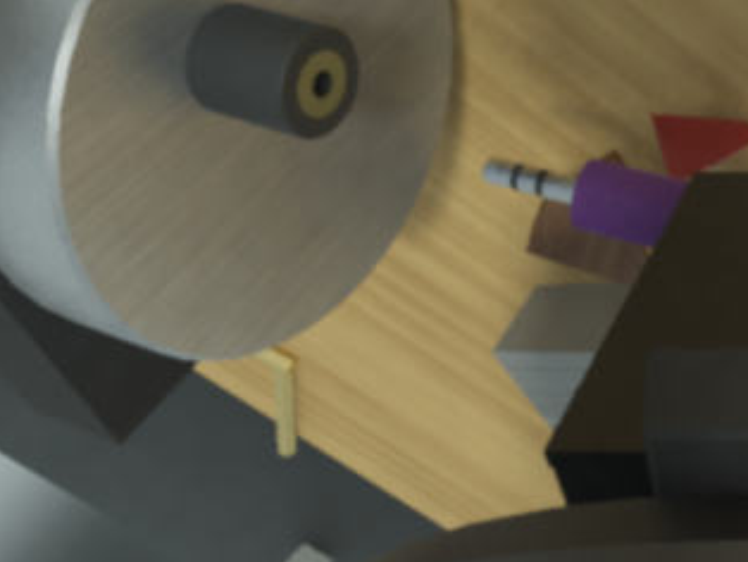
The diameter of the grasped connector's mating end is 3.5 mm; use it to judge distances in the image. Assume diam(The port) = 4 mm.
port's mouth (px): [322, 84]
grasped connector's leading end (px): [487, 169]
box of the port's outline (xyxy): [312, 69, 332, 98]
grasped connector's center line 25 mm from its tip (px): [666, 213]
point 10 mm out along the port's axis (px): [385, 101]
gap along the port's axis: 26.8 mm
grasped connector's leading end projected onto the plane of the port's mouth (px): [314, 118]
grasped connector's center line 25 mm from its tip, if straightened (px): [663, 220]
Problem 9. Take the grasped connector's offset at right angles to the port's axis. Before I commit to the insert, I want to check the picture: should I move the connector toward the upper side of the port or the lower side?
Move it toward the upper side in the picture.
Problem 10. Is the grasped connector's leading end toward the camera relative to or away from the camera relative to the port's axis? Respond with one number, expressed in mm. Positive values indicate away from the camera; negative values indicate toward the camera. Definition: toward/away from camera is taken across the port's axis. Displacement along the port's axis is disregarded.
+0.4
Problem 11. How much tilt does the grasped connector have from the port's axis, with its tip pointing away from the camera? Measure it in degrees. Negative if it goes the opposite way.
-1
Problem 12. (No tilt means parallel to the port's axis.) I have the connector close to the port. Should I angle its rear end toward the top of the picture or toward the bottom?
Bottom
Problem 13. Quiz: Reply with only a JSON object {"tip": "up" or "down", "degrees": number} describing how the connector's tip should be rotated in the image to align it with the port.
{"tip": "up", "degrees": 2}
